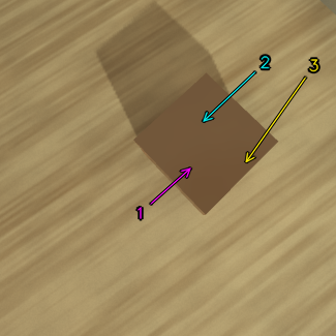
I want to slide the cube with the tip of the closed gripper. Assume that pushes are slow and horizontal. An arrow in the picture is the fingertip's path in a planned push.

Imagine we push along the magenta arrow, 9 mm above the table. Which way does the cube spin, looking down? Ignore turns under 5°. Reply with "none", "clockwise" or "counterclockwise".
none
